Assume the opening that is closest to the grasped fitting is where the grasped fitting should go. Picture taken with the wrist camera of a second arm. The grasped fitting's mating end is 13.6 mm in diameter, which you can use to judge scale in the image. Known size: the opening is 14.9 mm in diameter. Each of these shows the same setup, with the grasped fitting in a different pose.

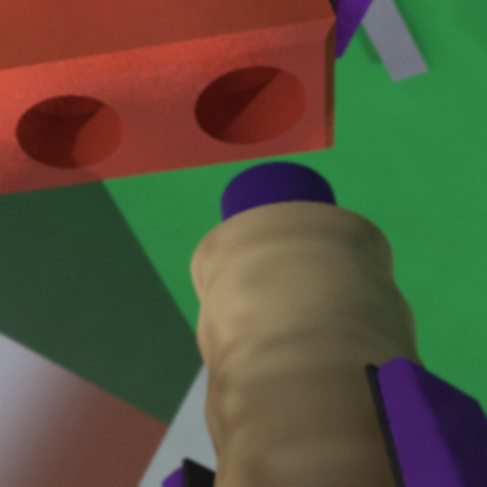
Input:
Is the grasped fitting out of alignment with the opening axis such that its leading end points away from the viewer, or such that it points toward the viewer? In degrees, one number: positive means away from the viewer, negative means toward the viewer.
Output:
5
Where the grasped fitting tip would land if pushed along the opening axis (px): x=253, y=117

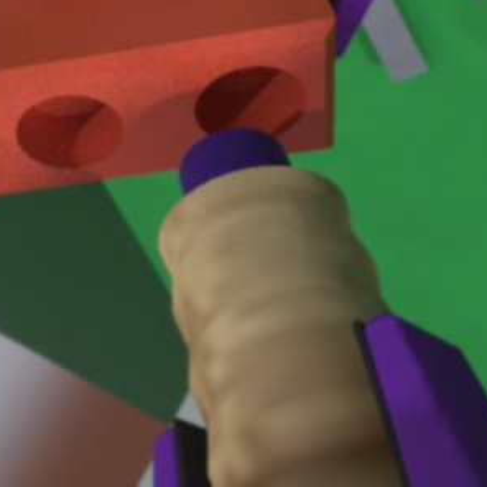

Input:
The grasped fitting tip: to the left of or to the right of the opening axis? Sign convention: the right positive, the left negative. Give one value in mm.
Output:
-4.2

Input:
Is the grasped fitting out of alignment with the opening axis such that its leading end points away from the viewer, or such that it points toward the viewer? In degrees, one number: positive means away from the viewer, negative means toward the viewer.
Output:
1
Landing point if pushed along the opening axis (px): x=218, y=110

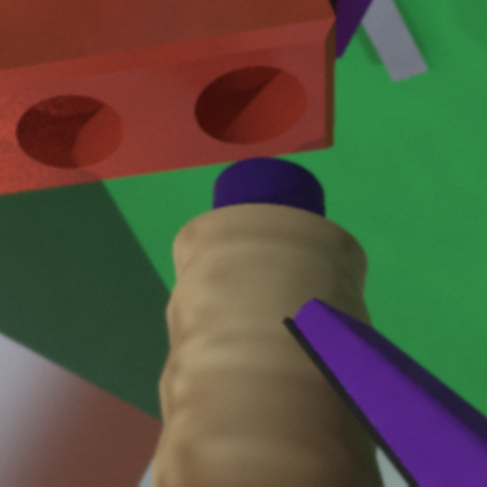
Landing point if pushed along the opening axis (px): x=251, y=127

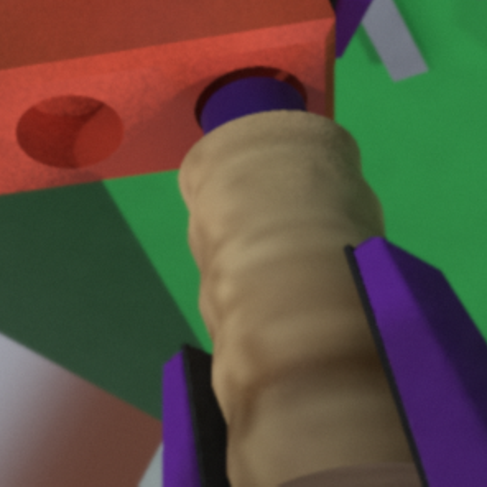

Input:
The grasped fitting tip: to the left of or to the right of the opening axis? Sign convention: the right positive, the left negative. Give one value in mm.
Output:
0.0

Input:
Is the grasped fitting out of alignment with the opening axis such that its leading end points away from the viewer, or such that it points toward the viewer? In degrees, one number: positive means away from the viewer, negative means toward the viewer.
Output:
0
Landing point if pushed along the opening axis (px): x=250, y=106

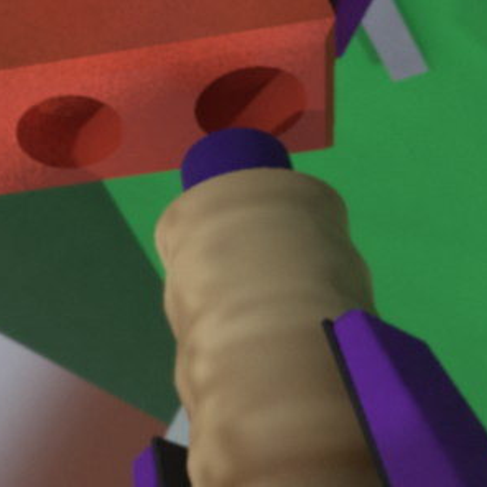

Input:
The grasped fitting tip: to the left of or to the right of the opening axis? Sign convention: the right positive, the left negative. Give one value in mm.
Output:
-3.9

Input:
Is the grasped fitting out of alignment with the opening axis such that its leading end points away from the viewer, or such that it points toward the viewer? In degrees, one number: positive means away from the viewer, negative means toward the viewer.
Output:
1
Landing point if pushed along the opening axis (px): x=220, y=109

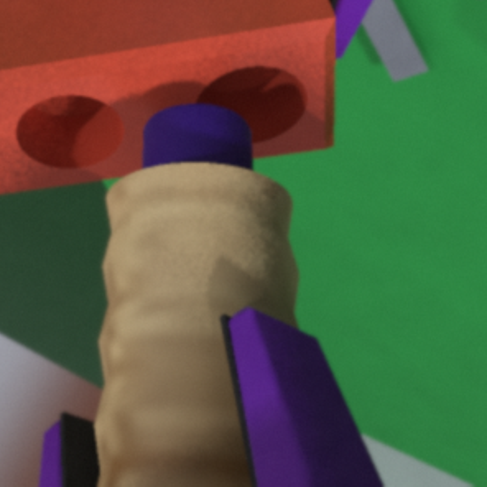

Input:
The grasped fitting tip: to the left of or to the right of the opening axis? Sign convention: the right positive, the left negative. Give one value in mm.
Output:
-7.4

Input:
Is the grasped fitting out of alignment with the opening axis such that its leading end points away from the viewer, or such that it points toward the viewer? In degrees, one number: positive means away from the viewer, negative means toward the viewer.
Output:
-12
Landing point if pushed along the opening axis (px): x=190, y=101

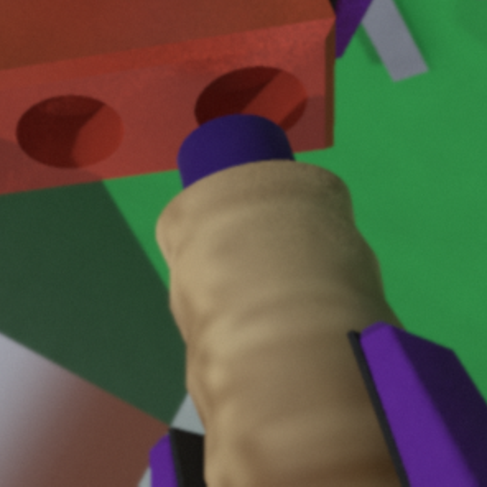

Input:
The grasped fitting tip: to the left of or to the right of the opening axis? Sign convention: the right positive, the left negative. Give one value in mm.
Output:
-3.7

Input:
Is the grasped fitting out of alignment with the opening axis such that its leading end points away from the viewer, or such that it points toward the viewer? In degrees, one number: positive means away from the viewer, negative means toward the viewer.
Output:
-4
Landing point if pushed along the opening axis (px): x=217, y=91
